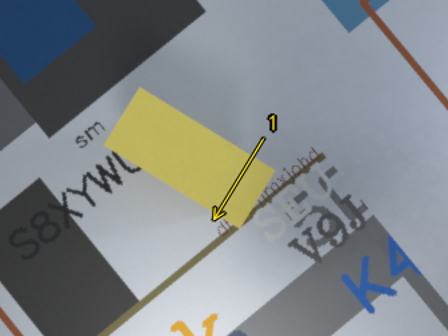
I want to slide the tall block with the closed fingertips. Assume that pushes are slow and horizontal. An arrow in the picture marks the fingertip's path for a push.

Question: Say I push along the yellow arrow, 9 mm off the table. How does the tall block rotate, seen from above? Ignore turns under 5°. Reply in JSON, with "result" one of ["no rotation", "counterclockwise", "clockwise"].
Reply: {"result": "clockwise"}
